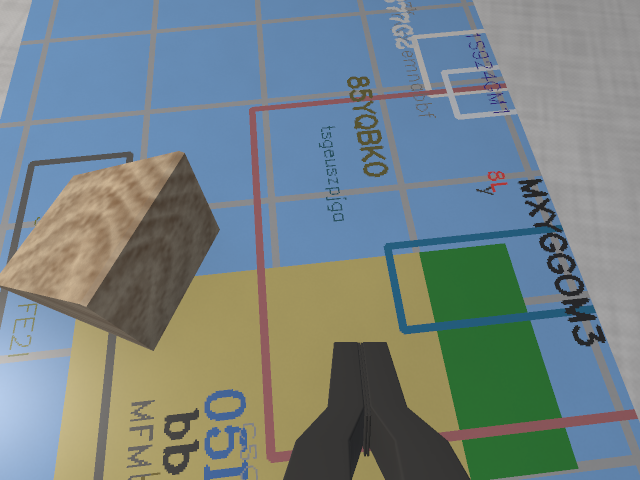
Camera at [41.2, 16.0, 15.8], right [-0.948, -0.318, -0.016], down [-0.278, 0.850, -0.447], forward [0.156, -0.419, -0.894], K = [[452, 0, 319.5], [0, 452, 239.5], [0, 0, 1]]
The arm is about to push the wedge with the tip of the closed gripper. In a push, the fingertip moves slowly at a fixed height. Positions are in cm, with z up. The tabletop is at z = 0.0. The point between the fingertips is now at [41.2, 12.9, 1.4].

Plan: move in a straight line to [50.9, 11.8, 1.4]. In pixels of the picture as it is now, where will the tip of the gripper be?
[107, 243]

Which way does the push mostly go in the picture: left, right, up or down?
left

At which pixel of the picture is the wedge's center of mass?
[115, 246]

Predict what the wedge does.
It slides along with almost no turn.
